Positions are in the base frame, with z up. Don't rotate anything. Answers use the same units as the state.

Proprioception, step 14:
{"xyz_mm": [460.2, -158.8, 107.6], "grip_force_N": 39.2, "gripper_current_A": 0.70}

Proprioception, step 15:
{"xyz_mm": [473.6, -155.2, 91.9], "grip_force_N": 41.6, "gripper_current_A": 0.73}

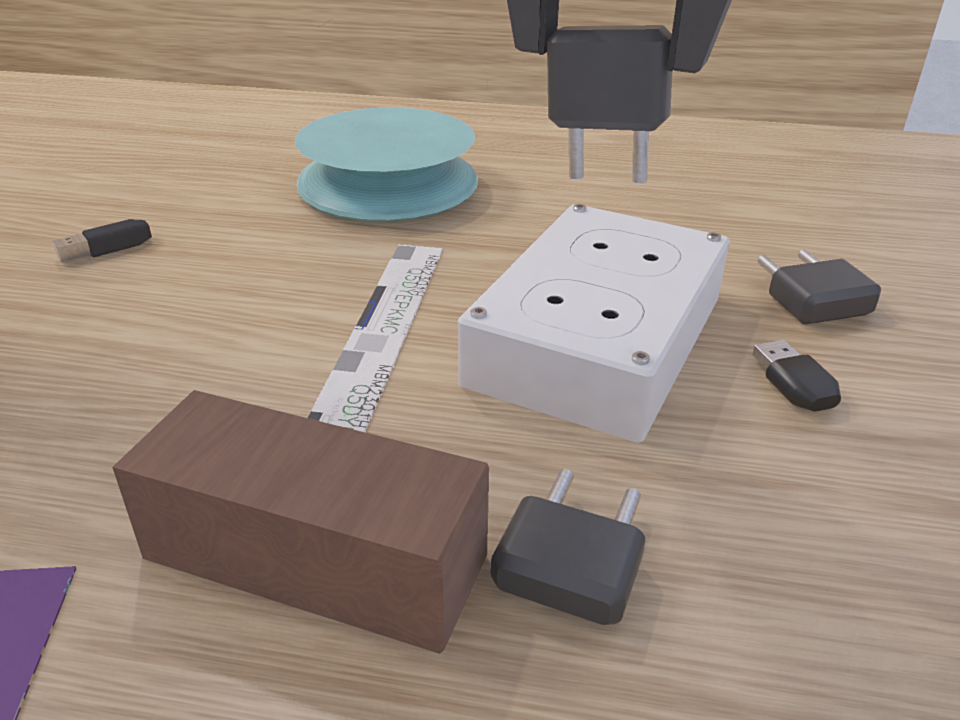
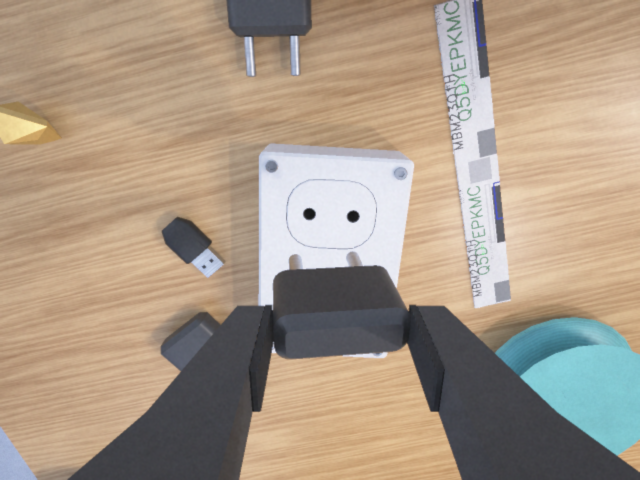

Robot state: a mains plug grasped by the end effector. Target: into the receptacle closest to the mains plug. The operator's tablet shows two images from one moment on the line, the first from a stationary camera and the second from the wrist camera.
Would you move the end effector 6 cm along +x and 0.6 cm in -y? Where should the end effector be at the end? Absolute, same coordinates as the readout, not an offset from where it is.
[533.6, -161.2, 91.9]

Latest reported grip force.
41.6 N

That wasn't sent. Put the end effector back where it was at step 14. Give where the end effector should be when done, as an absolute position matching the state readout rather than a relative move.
[460.2, -158.8, 107.6]
